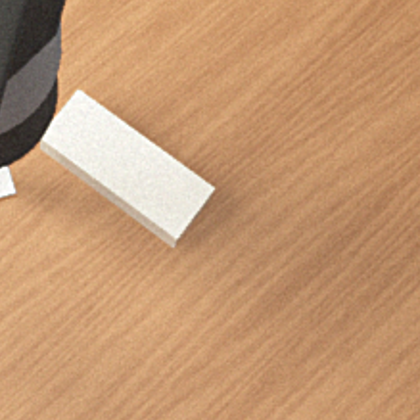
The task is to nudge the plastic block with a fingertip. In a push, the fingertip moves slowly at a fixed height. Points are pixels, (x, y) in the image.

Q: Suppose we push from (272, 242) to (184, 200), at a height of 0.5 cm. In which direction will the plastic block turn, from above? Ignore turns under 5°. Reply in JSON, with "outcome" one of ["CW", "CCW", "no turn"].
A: {"outcome": "no turn"}
